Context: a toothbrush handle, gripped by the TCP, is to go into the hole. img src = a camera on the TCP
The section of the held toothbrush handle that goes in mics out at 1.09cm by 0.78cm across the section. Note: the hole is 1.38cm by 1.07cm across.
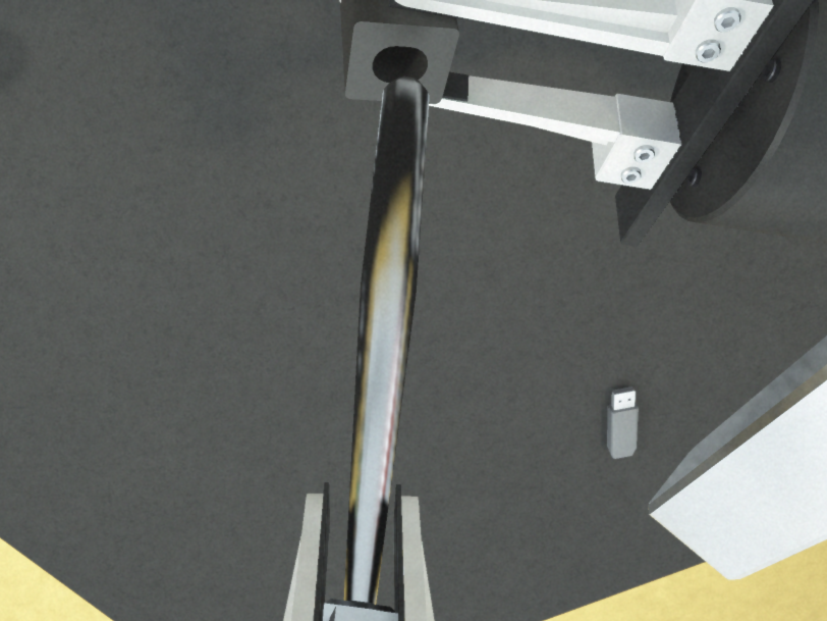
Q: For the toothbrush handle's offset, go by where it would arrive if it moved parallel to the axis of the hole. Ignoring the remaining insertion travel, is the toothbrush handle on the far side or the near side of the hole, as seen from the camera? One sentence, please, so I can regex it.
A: It is on the near side.
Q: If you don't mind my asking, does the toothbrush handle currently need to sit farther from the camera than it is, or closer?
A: farther
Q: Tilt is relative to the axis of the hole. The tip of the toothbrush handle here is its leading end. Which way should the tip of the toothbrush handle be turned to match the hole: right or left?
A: Left
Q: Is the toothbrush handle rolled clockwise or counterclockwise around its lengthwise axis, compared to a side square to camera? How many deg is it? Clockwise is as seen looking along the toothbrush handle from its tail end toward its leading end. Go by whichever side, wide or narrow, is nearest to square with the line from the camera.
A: 7° clockwise
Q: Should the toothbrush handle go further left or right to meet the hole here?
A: left
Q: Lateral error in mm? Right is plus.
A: 1.1 mm
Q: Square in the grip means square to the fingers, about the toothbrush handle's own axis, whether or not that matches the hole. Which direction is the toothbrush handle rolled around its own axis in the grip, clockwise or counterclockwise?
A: Clockwise
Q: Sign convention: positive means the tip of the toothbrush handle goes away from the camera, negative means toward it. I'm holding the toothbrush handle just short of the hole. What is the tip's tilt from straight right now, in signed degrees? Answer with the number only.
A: 2
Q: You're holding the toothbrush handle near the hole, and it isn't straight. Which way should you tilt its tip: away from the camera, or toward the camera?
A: toward
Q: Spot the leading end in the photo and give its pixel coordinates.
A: [406, 85]
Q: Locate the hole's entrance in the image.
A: [400, 65]
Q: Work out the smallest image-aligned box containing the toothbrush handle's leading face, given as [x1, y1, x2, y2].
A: [393, 75, 420, 94]
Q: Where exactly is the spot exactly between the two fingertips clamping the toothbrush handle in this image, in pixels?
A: [362, 502]
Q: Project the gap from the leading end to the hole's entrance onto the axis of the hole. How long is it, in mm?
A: 11.7 mm
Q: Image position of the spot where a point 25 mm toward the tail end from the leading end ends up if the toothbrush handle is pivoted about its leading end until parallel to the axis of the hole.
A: [416, 163]
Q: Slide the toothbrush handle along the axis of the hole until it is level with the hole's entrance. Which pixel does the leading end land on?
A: [403, 52]
